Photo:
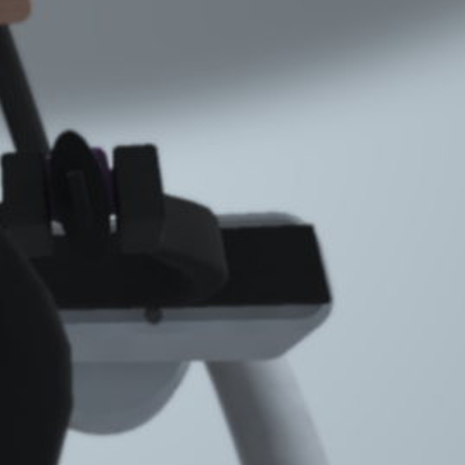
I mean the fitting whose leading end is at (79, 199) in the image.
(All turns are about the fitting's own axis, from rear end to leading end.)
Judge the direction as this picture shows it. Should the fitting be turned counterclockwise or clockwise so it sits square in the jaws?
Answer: clockwise
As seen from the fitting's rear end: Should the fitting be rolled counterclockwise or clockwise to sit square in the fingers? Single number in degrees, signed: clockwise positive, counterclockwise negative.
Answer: -7
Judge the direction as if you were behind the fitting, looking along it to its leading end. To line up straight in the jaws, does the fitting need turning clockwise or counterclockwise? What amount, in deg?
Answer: 7° counterclockwise
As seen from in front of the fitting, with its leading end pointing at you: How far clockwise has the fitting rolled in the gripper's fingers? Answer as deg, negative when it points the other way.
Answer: -7
